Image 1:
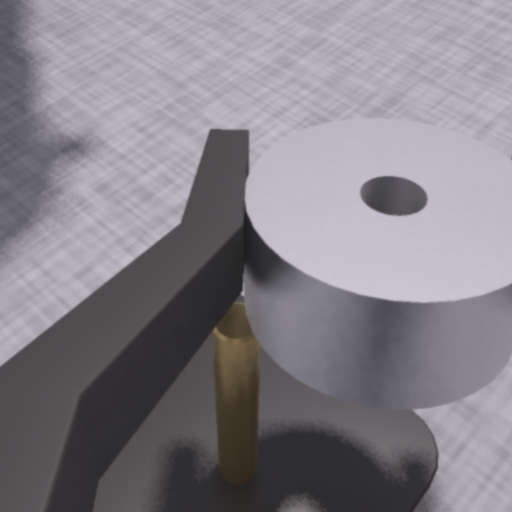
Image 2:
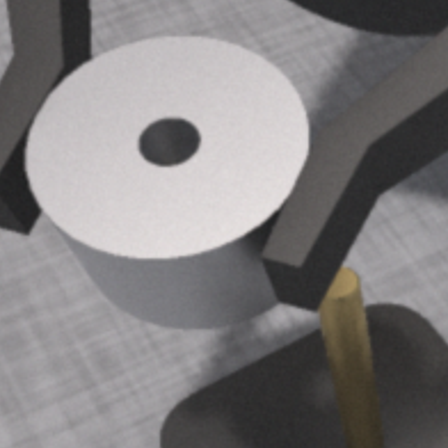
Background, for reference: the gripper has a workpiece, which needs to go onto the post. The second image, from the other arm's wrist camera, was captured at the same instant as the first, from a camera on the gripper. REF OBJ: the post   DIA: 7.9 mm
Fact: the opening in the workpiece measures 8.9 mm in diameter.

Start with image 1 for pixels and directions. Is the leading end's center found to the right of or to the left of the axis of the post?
Right
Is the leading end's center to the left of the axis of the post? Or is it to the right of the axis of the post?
Right
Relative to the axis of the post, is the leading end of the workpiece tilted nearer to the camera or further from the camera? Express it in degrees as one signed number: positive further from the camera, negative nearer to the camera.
-8
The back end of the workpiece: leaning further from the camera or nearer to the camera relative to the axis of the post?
Further
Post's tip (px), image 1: (236, 320)
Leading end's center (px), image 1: (377, 300)
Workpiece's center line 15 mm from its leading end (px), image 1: (389, 222)
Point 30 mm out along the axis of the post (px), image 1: (235, 183)
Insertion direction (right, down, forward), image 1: [0.02, 0.71, 0.70]
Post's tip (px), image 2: (336, 281)
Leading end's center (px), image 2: (207, 223)
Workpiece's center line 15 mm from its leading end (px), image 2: (179, 162)
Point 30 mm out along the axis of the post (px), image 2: (310, 141)
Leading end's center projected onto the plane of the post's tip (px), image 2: (216, 251)
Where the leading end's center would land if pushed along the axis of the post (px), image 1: (371, 325)
